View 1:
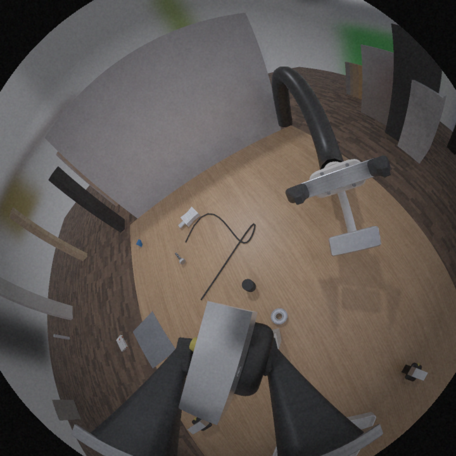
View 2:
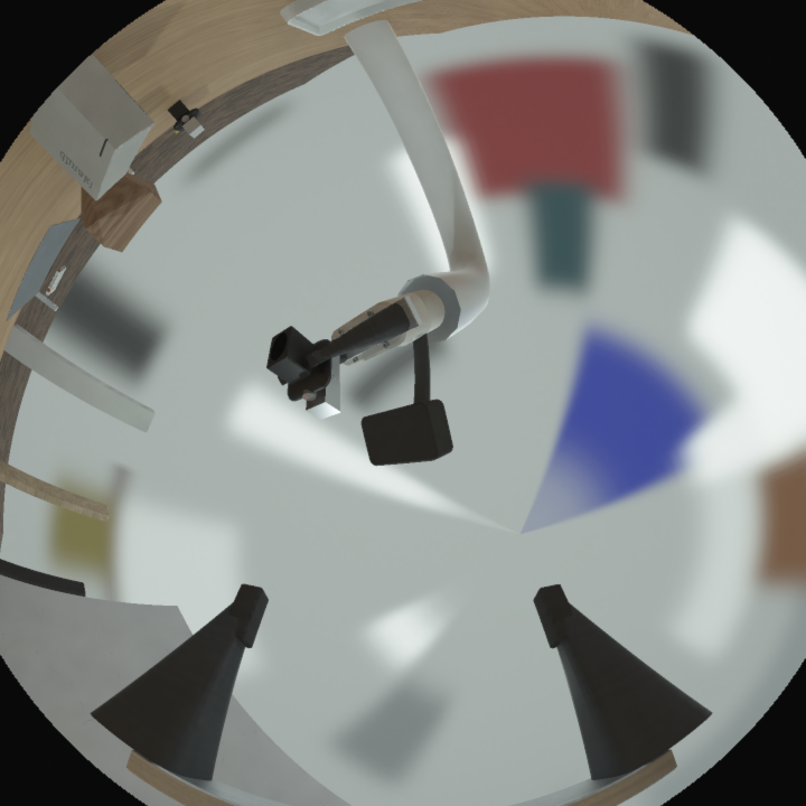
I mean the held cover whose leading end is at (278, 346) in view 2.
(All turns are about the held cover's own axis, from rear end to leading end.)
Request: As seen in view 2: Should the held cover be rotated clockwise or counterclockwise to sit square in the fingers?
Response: Clockwise

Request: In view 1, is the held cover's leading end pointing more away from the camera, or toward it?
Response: Away
